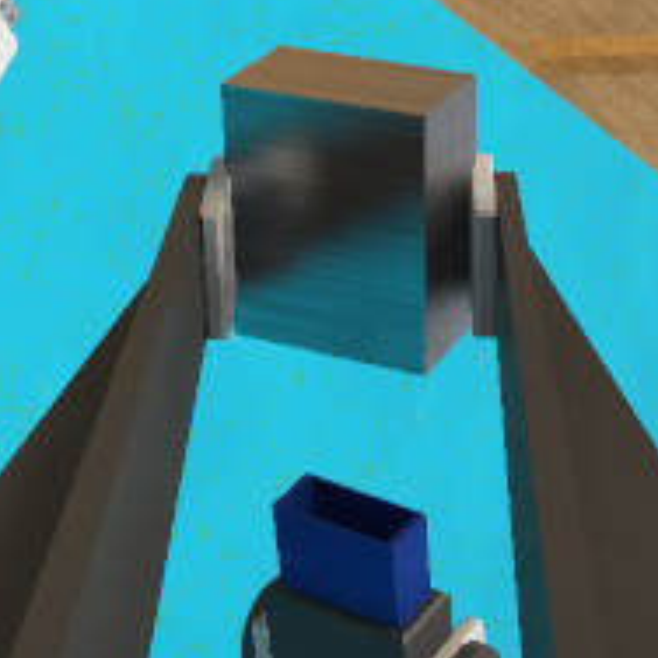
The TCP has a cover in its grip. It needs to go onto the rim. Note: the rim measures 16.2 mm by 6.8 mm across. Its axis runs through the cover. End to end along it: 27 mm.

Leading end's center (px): (354, 330)
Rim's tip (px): (348, 509)
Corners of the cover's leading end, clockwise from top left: (234, 335), (290, 287), (474, 325), (425, 378)
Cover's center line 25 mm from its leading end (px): (349, 102)
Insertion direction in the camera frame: [0.06, 0.87, 0.48]
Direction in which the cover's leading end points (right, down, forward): [0.01, 0.91, 0.42]
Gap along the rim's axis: 26 mm
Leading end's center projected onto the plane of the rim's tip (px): (371, 531)
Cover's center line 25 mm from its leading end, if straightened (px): (335, 110)

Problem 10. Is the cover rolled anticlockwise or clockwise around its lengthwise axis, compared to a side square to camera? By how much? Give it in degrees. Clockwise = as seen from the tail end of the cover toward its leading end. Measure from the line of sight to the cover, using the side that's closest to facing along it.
Clockwise, 27°

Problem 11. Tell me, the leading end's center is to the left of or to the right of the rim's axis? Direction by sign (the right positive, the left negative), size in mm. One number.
+2

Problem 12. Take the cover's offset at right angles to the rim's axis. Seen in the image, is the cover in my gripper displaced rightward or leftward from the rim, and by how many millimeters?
Rightward, 2 mm

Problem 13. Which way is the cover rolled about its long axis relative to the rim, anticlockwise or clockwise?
Anticlockwise

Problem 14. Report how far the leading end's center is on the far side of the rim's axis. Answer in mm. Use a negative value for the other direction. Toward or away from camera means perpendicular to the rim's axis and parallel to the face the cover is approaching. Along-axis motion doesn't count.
-4

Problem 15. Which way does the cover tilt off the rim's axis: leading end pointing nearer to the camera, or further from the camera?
Nearer

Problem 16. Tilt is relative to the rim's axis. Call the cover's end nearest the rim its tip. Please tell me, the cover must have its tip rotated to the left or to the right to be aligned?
To the right.

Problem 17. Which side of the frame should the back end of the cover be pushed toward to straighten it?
Left

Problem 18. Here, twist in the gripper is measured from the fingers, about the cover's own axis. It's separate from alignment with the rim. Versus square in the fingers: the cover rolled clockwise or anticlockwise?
Clockwise
